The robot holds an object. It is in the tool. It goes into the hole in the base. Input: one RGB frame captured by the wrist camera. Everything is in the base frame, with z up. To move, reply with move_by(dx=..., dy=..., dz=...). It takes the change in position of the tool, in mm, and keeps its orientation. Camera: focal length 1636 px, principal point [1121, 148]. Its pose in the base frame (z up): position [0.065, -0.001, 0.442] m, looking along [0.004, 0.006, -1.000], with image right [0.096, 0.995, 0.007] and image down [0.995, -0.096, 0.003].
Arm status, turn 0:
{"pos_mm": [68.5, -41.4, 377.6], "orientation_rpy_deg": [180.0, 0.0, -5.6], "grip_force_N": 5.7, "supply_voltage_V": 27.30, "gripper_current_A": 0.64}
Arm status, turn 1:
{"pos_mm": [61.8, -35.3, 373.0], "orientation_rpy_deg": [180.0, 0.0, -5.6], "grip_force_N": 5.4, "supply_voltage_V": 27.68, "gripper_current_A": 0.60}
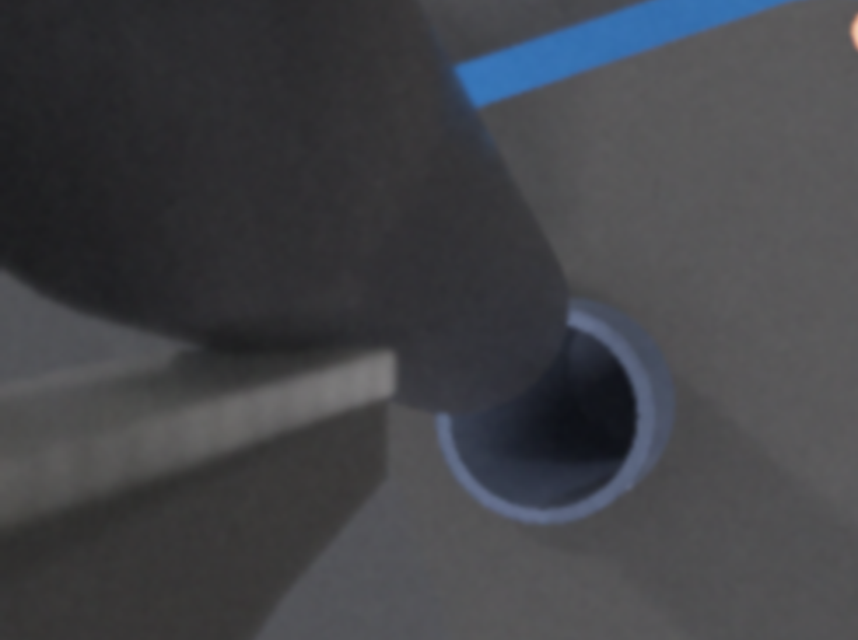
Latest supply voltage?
27.68 V
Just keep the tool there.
move_by(dx=0.0, dy=0.0, dz=0.0)
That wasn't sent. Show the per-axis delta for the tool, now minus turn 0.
[-6.7, 6.1, -4.6]
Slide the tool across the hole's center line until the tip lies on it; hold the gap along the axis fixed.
move_by(dx=11.3, dy=-1.5, dz=0.0)
